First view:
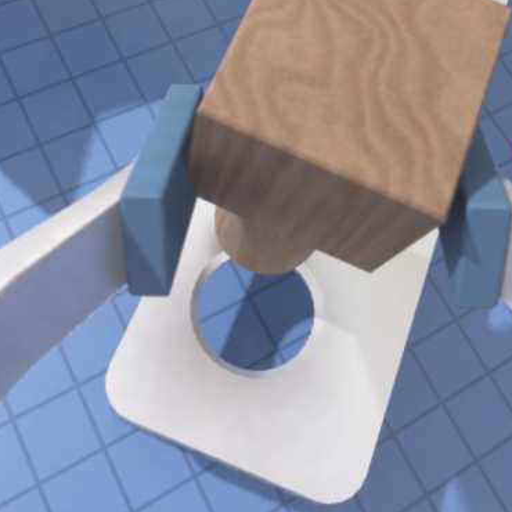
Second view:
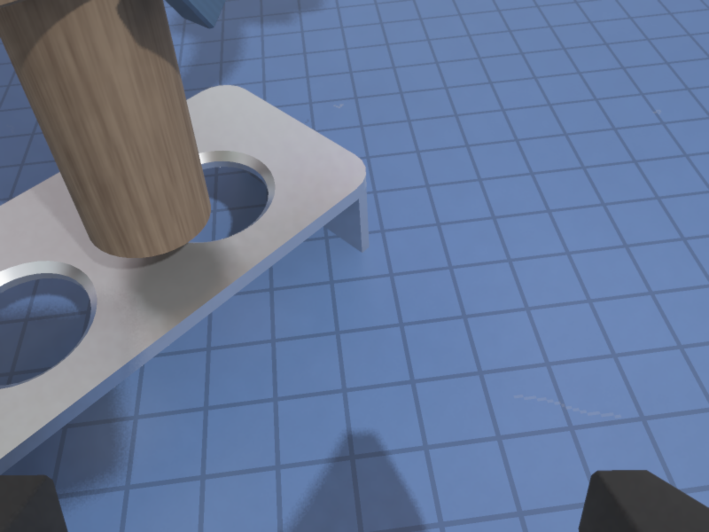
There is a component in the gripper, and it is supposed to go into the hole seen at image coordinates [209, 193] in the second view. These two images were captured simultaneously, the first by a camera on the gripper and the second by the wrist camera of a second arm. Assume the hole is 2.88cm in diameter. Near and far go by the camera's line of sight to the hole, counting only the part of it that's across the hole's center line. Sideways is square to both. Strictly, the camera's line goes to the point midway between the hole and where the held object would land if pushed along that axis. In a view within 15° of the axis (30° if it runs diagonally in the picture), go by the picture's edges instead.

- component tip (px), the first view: (268, 219)
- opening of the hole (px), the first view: (258, 307)
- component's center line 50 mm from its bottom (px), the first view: (307, 154)
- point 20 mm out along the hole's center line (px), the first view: (270, 286)
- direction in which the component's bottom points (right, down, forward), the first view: [-0.18, 0.37, 0.91]
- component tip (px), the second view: (149, 215)
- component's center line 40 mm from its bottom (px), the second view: (90, 37)
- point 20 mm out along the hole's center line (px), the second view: (188, 128)
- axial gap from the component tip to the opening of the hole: 10 mm
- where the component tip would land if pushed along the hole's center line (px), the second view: (163, 246)
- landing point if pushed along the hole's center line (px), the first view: (262, 233)

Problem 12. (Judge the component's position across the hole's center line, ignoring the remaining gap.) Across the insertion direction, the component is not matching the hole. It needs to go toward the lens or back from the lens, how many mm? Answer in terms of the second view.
Back from the lens, 12 mm.

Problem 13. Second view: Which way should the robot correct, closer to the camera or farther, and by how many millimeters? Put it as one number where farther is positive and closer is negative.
+12 mm

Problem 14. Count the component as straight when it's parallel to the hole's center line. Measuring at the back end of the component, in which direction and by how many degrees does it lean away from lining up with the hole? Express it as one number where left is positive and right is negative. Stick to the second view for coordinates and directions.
-4°

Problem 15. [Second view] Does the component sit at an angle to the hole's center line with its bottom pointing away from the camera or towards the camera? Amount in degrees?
towards, 4°

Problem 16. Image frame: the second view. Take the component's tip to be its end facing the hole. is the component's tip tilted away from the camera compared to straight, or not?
no
